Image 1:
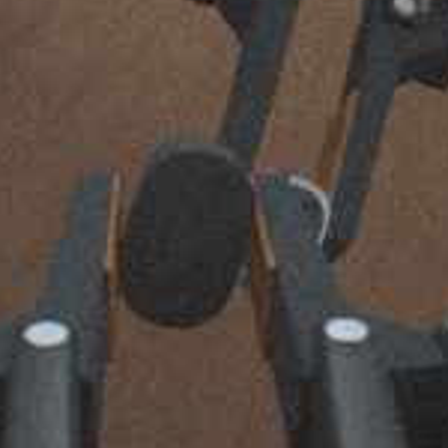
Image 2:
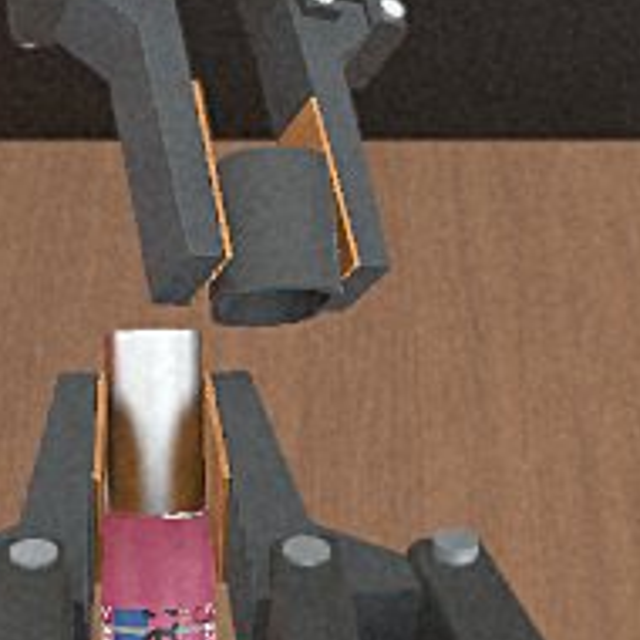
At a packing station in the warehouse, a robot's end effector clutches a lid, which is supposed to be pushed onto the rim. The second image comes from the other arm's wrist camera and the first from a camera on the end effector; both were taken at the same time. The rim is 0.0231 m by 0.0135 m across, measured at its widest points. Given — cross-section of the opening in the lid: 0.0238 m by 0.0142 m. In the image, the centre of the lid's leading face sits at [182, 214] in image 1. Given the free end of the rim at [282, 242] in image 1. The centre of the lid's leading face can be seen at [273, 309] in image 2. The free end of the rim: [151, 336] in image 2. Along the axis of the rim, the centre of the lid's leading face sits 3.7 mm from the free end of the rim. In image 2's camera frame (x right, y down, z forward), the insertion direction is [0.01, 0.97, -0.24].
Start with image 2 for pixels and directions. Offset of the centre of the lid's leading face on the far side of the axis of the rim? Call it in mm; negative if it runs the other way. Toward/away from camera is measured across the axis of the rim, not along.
2.4
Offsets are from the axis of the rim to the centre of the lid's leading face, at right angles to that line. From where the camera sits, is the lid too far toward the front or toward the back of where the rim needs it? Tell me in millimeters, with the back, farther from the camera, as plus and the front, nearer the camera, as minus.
+2.4 mm
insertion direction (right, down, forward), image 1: [-0.01, 0.16, 0.99]
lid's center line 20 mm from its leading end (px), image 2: [264, 181]
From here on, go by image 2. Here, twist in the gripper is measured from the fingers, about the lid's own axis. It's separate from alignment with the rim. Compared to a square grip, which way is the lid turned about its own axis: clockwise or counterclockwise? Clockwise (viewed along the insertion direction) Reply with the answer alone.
clockwise
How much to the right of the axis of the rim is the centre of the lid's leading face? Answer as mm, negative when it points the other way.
18.0
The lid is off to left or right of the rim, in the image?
Right
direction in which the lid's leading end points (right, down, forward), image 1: [0.02, 0.04, 1.00]
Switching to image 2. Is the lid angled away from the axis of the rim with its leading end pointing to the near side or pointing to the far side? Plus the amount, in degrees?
near side, 7°
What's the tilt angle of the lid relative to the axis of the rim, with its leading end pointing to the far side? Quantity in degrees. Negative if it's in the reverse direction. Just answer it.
-7
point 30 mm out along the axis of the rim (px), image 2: [147, 137]
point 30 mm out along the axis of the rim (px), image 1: [316, 265]
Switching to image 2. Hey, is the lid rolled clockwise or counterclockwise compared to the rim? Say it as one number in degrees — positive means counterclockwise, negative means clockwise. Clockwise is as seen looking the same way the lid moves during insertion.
2
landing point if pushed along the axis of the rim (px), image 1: [181, 213]
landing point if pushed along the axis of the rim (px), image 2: [274, 334]
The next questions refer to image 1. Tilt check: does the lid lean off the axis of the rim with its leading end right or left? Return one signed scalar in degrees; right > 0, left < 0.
1
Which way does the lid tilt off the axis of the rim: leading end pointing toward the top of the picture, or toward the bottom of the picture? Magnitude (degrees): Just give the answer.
up, 7°
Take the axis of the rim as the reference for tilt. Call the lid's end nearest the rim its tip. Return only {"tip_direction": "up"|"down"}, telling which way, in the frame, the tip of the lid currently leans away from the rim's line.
{"tip_direction": "up"}
